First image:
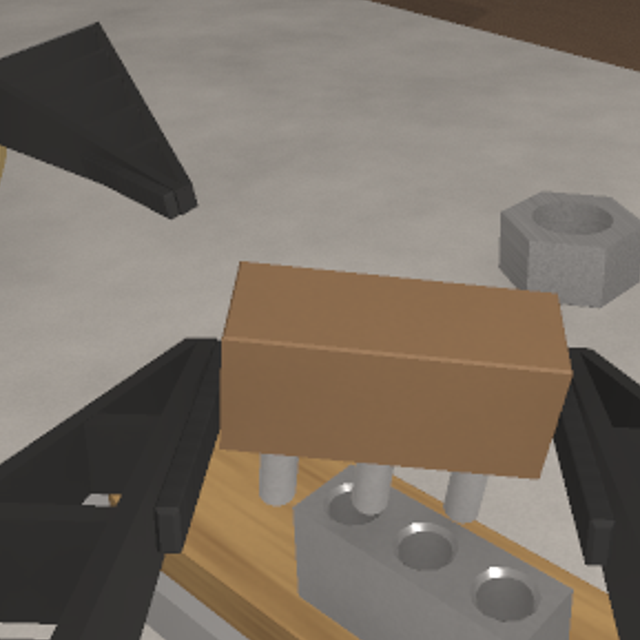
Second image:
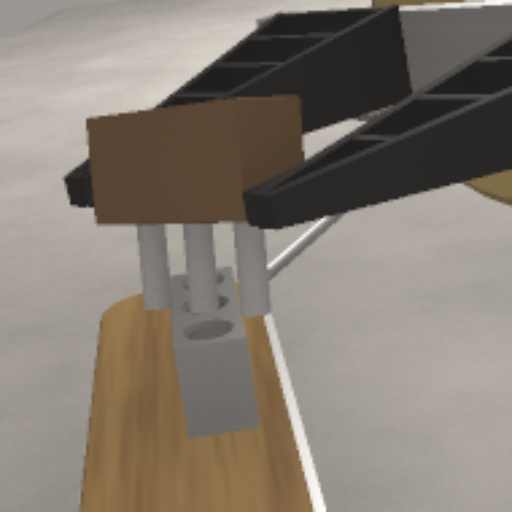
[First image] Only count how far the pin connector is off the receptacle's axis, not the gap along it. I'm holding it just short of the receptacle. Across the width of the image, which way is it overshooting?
To the left.
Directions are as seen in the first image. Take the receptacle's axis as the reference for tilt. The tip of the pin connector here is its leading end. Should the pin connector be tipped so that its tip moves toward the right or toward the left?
Its tip should move toward the right.
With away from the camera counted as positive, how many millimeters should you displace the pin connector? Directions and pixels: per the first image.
-6 mm
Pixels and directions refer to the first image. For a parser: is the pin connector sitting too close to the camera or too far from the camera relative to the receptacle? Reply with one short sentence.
It is too far from the camera.
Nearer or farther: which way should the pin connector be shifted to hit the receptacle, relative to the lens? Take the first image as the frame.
Nearer
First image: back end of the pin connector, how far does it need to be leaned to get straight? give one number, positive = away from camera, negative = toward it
+12°
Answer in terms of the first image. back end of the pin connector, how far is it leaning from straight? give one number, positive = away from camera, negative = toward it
-12°
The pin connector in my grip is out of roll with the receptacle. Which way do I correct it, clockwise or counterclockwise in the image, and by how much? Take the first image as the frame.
Clockwise, by 40°.
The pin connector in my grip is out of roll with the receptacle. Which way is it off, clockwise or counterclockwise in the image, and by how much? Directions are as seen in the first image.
Counterclockwise, by 40°.
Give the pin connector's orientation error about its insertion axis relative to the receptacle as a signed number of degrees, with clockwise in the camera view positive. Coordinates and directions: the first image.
-40°
